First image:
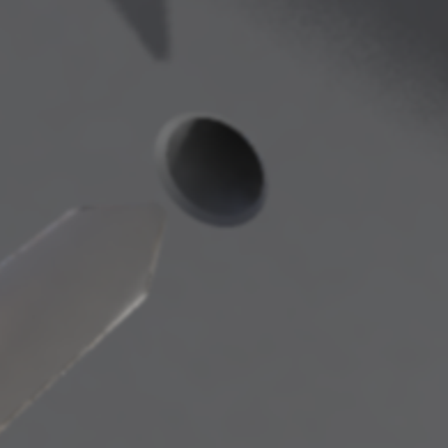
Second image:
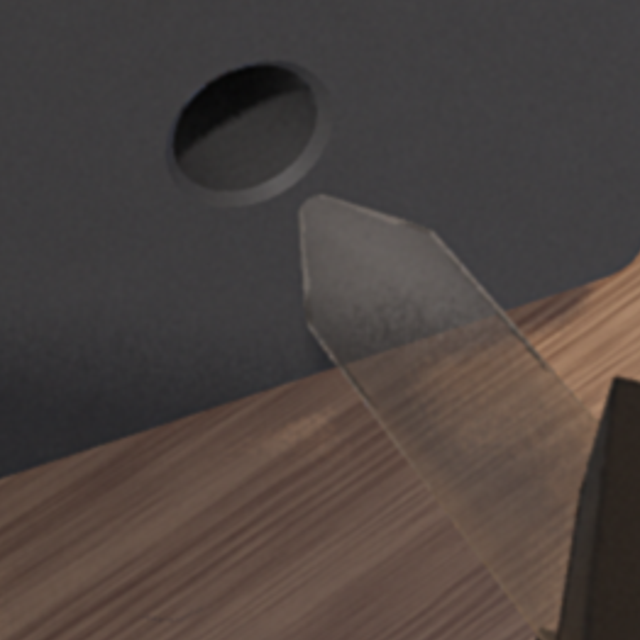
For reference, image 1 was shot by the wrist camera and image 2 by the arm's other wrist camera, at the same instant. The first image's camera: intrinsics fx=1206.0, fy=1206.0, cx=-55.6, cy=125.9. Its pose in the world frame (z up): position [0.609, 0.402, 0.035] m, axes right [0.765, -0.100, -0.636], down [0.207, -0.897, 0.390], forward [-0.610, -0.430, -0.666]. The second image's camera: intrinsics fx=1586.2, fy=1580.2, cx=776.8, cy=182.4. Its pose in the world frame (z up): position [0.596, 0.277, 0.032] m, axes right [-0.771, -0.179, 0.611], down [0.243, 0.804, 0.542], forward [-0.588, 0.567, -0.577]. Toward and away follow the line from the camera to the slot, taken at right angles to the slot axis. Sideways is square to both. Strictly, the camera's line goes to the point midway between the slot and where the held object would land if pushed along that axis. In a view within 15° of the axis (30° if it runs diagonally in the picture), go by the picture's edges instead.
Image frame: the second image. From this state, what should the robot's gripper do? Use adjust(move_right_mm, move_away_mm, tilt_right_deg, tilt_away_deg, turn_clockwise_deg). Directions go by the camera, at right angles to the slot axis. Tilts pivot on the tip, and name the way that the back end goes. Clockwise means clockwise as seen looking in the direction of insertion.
adjust(-0.2, -0.2, 0, 0, 0)
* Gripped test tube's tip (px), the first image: [155, 213]
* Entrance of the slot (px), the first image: [209, 170]
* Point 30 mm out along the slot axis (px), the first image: [28, 324]
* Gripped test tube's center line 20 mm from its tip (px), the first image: [27, 321]
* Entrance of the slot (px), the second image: [251, 135]
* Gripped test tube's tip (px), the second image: [316, 210]
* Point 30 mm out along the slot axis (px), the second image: [460, 394]
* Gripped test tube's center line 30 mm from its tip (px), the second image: [549, 499]
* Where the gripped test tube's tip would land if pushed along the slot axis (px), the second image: [255, 135]
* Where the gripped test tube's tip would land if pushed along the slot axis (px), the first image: [207, 169]

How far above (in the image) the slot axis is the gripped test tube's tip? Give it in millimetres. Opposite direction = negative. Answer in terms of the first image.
0
